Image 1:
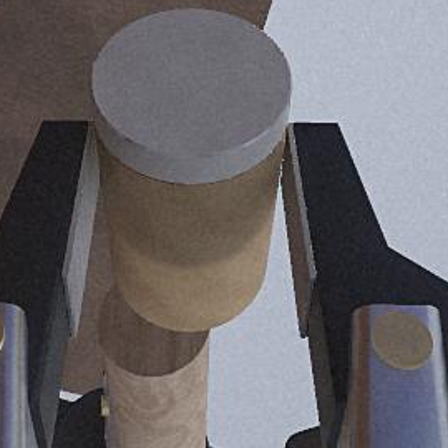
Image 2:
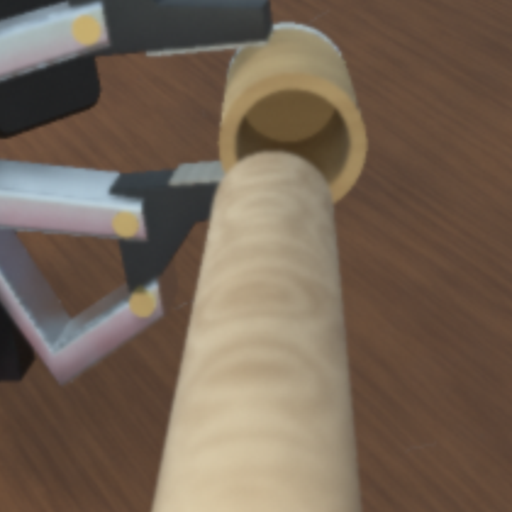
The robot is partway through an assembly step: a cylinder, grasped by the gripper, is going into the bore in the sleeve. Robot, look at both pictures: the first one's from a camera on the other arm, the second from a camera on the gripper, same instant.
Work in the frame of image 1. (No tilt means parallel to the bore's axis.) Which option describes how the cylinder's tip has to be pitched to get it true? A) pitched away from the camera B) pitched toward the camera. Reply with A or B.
B
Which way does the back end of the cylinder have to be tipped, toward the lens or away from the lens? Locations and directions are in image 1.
Away from the lens
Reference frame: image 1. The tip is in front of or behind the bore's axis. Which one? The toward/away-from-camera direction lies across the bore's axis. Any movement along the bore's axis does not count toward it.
in front
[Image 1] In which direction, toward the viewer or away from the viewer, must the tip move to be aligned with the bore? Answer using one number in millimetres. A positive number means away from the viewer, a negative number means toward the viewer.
+3
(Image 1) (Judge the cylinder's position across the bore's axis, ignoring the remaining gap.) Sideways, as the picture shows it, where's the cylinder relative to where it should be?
Too far left
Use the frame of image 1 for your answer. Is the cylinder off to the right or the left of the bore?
It's off to the left.
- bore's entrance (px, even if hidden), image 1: (189, 254)
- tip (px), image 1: (154, 318)
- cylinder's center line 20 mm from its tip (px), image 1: (157, 380)
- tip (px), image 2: (273, 209)
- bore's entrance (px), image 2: (292, 146)
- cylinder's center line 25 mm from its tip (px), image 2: (269, 285)
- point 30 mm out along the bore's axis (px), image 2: (298, 222)
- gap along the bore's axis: 11 mm
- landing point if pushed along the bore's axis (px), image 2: (273, 182)
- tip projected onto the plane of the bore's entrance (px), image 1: (152, 277)
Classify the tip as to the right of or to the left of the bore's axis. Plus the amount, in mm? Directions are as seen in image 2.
3 mm left
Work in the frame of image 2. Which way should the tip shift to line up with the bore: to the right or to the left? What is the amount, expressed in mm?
3 mm right
